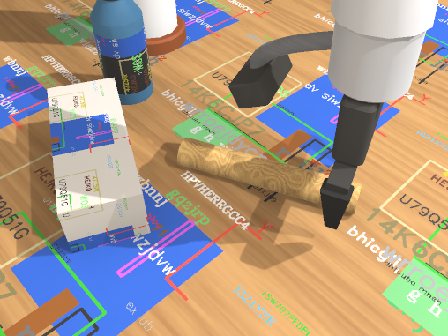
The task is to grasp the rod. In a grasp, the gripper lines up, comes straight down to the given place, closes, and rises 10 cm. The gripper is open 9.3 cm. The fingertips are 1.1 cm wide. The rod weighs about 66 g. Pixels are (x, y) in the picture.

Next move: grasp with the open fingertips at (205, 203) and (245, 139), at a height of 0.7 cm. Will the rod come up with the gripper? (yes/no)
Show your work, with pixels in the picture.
Way in: clear.
The fingers overlap it by 2.1 cm from their tips.
Width at the pads: 2.8 cm
Once gripped, the pads press on it head-on.
Weight: about 66 g
Center of mass: (268, 174), 4.1 cm horizontally from the middle of where it's gripped
The pads can hold that.
Answer: yes
